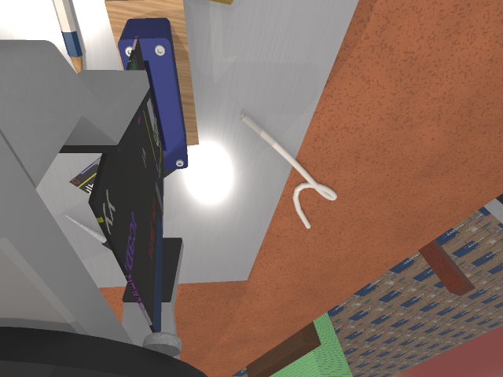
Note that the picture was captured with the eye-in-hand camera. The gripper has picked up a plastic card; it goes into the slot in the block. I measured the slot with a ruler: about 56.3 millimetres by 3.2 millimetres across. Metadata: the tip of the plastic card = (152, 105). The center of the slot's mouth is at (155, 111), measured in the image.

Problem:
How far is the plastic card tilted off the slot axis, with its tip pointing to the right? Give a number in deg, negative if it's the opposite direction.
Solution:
0.0

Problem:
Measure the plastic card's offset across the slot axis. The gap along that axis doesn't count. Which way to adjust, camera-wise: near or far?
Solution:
Far.
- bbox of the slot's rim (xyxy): [141, 60, 166, 151]
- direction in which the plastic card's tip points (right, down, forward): [-0.19, -0.67, 0.72]
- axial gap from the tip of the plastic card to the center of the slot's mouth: 43.6 mm
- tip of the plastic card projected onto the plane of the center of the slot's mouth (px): (155, 67)
